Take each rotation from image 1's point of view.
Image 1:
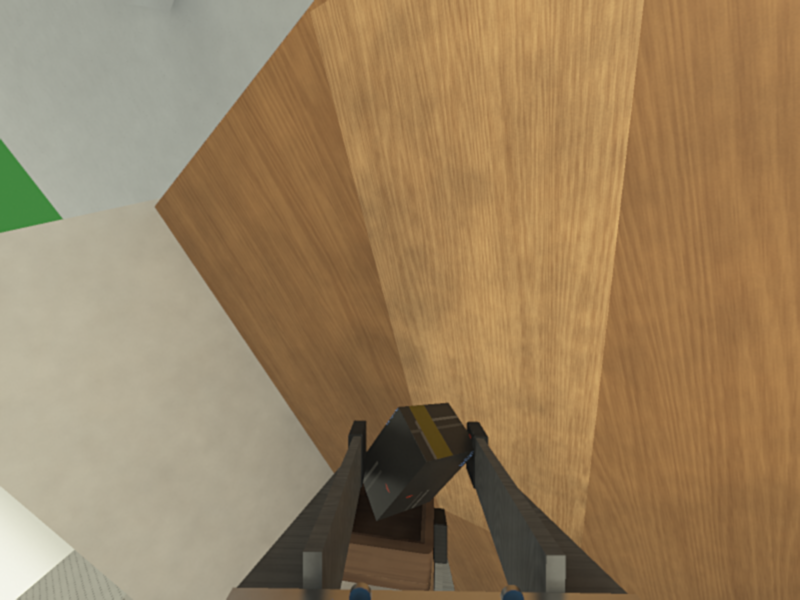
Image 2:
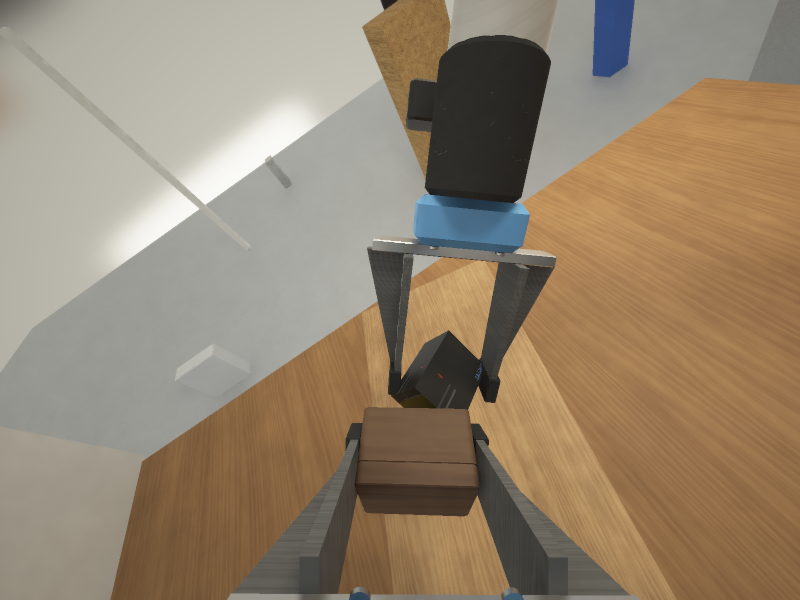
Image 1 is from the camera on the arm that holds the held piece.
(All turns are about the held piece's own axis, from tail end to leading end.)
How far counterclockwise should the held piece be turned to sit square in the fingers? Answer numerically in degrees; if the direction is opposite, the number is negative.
-29.6
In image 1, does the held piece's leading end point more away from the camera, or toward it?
away
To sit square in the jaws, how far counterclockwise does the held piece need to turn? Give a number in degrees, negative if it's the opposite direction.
-29.6
